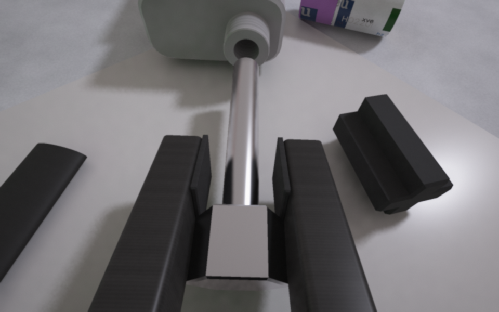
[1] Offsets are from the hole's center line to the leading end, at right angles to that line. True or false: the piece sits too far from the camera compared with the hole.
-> True

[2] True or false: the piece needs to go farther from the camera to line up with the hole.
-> False
